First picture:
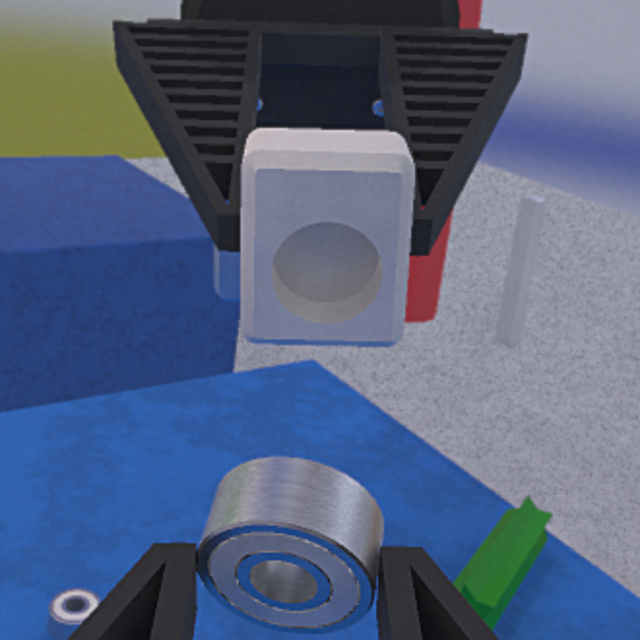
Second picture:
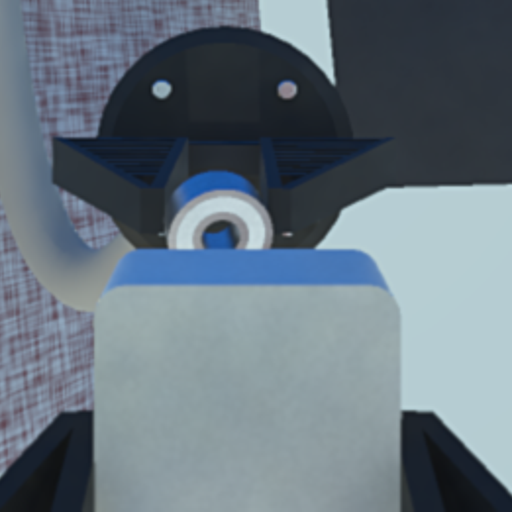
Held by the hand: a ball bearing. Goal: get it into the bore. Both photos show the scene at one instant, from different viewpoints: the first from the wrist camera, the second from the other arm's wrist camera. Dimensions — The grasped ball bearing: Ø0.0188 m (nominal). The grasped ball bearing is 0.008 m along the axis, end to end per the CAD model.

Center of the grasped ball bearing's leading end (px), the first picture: (298, 515)
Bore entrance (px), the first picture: (326, 273)
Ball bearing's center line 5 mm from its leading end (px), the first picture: (289, 555)
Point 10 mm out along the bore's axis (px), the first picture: (328, 299)
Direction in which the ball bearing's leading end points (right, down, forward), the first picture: [0.18, -0.55, 0.82]
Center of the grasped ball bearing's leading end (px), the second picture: (220, 237)
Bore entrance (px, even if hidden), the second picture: (249, 377)
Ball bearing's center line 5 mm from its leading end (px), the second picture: (216, 224)
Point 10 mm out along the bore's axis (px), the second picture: (249, 345)
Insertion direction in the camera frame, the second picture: [0.00, 0.05, -1.00]
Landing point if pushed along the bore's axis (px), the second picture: (208, 370)
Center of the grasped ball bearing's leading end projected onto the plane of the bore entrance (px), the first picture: (299, 277)

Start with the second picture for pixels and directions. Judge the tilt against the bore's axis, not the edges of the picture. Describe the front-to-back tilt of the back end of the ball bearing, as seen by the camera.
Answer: Leaning toward the camera

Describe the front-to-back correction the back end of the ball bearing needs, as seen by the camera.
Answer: Leaning away from the camera

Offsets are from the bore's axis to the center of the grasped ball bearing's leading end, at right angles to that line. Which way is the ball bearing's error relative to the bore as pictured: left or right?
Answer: Left

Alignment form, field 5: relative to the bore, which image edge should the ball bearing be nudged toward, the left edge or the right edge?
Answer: Right edge

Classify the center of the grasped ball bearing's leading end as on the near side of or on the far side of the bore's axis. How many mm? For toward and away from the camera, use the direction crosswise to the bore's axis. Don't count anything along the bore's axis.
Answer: Near side, 0.6 mm

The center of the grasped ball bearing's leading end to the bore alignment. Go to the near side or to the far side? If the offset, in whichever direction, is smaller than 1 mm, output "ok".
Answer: ok

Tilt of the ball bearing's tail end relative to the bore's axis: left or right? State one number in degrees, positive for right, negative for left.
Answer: -11.1

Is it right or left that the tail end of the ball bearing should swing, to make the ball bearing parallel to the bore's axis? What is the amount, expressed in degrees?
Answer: Right, 11.1°
